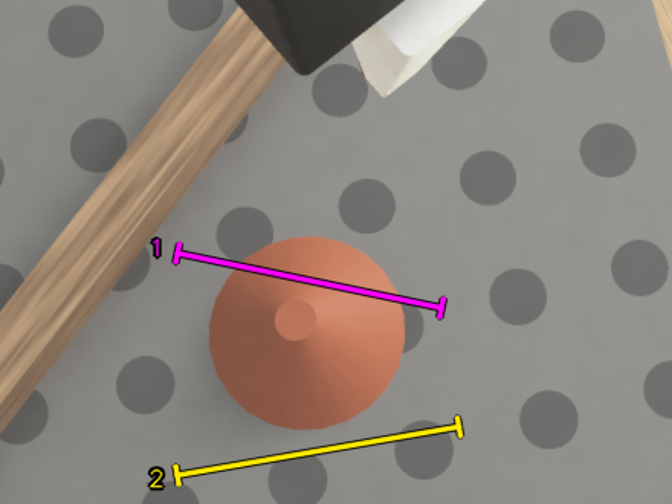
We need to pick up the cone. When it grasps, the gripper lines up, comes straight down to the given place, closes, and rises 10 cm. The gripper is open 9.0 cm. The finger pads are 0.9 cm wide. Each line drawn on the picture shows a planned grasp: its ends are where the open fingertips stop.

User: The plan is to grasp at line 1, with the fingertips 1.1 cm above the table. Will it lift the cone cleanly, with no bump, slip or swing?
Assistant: No
